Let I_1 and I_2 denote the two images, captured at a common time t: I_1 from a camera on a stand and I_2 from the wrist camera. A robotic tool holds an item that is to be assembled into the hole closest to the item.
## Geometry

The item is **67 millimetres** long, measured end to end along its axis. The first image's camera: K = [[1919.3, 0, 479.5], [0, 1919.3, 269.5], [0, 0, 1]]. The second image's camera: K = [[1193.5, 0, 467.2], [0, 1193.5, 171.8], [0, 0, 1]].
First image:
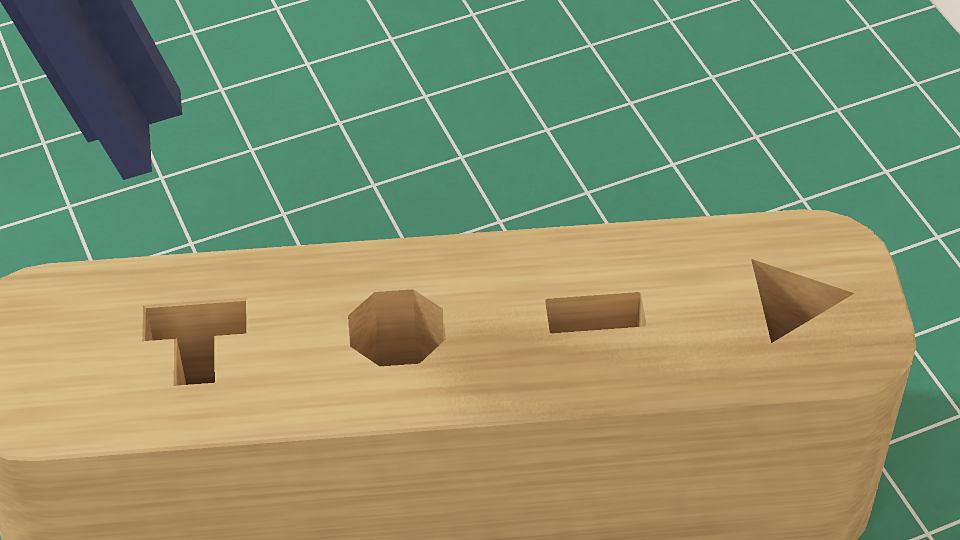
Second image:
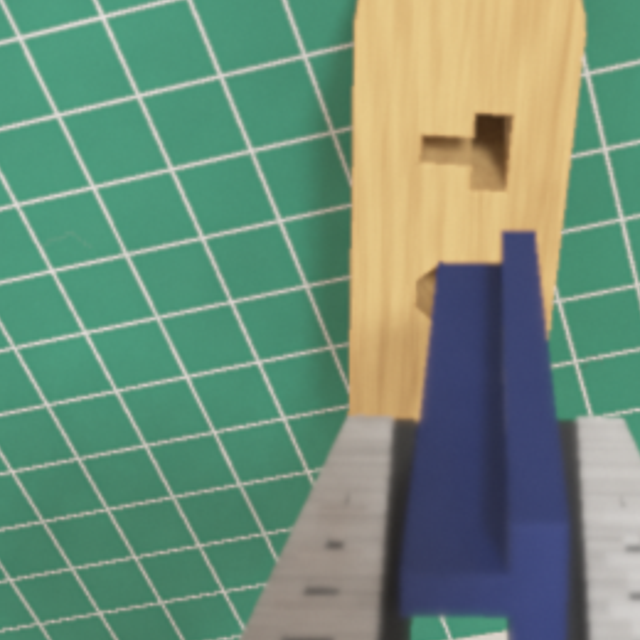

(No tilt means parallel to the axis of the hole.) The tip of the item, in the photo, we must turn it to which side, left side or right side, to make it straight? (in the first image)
left
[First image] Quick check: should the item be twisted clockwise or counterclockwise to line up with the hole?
clockwise
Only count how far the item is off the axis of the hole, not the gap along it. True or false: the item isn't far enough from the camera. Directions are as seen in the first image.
False
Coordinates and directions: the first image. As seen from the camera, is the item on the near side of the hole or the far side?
far
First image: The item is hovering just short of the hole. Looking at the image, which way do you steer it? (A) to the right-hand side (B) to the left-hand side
A
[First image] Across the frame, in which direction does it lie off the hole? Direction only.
left
